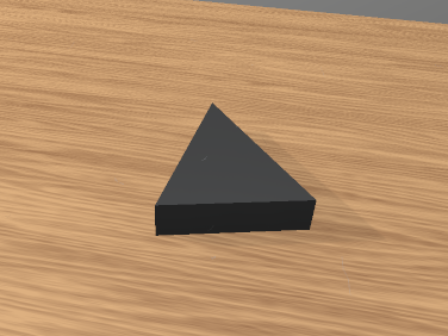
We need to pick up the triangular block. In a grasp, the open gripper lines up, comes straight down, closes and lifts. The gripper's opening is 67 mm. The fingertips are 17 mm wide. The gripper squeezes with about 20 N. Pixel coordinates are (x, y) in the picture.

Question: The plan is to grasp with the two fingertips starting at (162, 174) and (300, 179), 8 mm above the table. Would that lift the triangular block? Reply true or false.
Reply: true
